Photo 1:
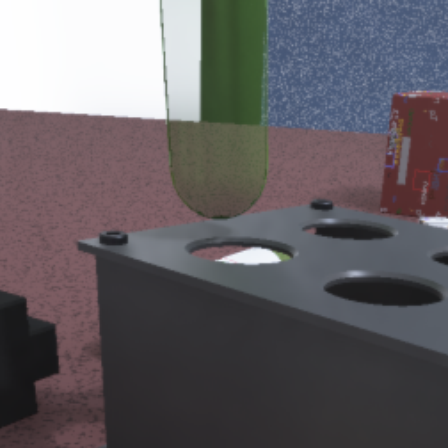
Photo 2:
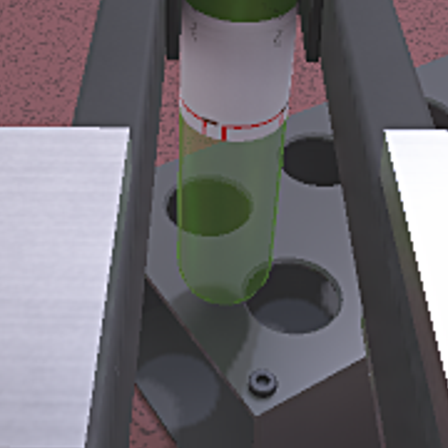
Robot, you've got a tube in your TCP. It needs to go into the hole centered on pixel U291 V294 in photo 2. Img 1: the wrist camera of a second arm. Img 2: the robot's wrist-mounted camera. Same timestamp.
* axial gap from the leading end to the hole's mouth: 3.3 mm
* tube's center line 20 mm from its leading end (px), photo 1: [217, 121]
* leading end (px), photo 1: [220, 217]
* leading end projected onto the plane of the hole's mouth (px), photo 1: [220, 232]
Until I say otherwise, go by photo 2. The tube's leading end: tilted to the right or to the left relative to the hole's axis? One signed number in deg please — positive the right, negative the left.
-1
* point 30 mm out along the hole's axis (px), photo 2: [299, 199]
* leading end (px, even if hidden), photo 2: [222, 286]
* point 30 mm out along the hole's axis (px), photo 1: [246, 92]
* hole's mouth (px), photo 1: [241, 249]
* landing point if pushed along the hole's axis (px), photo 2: [222, 296]
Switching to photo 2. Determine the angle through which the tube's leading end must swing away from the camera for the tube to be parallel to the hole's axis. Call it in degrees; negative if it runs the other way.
-3
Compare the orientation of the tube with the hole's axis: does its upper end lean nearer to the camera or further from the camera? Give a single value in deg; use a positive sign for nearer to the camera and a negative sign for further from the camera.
3
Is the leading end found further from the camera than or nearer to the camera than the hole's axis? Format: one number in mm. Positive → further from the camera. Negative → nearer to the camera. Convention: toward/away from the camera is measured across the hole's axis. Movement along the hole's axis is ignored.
-2.4
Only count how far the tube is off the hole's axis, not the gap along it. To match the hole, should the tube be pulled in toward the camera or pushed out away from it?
Pushed out
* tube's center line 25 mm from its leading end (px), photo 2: [227, 211]
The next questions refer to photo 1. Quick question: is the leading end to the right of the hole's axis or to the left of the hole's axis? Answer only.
left
